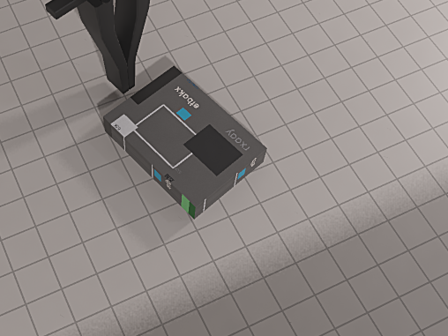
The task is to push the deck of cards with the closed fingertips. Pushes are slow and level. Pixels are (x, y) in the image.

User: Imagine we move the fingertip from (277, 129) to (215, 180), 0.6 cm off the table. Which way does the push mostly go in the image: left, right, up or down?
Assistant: left

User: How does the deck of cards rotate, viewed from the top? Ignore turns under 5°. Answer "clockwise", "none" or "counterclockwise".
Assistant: clockwise
